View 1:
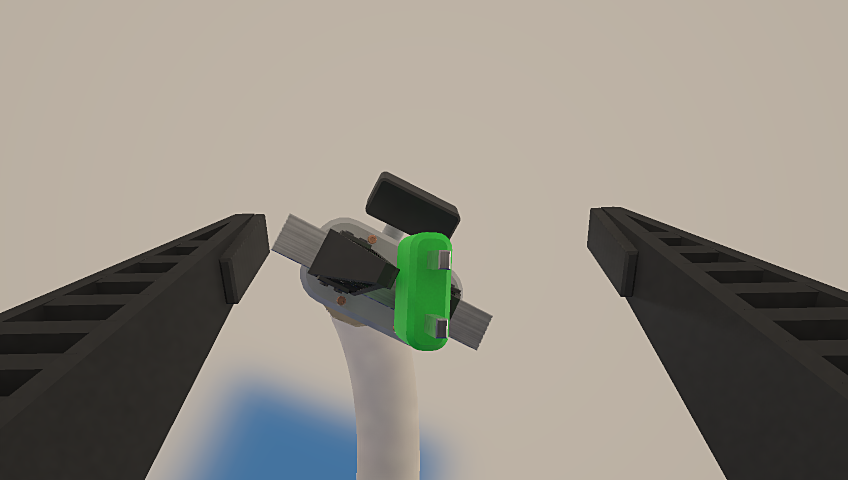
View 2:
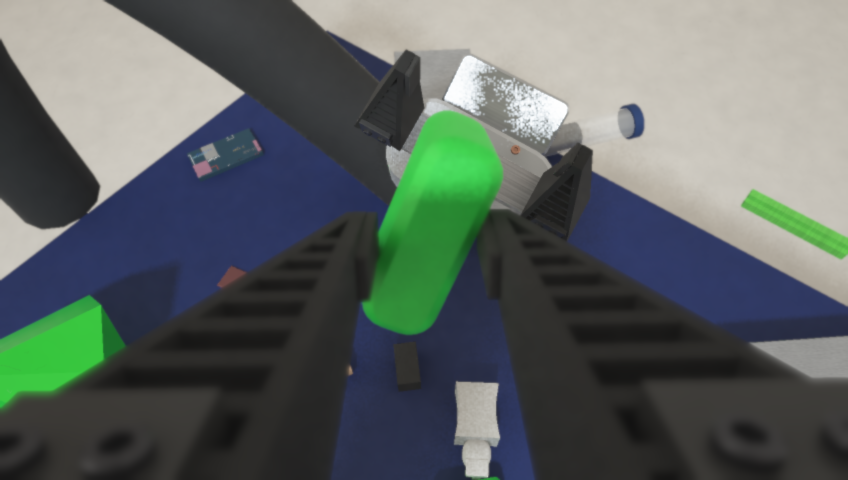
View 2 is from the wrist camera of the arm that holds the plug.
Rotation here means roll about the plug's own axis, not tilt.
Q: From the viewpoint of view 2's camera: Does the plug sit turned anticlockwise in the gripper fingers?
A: No
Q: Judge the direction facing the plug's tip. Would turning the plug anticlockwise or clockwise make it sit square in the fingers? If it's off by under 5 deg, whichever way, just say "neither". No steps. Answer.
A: Clockwise
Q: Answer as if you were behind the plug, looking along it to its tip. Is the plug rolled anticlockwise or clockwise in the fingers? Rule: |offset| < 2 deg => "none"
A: Clockwise
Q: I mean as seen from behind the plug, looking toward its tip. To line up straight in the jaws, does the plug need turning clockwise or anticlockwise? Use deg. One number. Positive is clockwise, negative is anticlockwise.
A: -24
